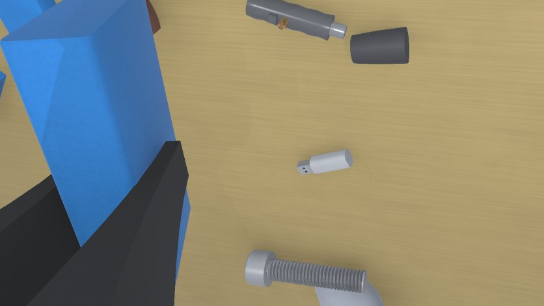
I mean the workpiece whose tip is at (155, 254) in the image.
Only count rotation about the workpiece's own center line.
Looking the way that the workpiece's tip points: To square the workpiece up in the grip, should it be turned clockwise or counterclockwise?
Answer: Clockwise
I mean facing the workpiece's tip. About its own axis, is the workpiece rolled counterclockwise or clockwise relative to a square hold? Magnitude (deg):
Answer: Clockwise, 4.7°
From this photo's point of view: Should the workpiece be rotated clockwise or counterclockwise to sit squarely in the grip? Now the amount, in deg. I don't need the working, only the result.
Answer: Clockwise, 4.7°
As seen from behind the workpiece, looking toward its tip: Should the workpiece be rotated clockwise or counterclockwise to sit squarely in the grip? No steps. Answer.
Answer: Clockwise
